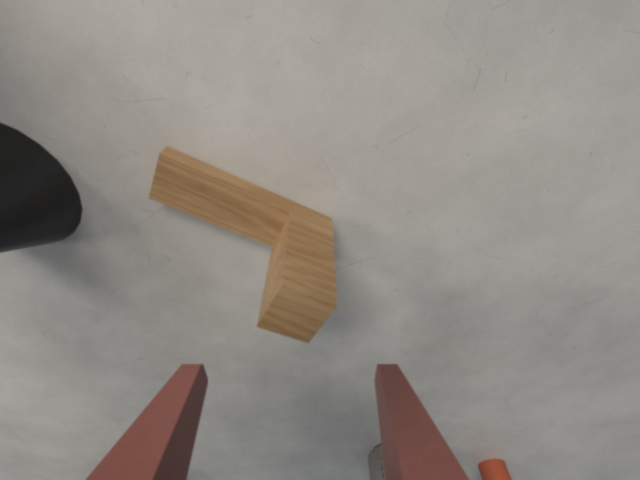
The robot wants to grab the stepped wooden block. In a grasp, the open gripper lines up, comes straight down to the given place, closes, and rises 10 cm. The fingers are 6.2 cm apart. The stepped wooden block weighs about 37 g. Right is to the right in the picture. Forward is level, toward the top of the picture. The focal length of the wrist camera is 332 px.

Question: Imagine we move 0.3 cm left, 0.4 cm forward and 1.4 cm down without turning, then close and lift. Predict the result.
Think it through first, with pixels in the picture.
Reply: Open fingertips: (206, 331) and (365, 331)
Their height above the table: 7.5 cm
Way in: clear.
Between the pads: nothing. They close 0.8 cm short of it.
Answer: The fingers miss it, and close on air.
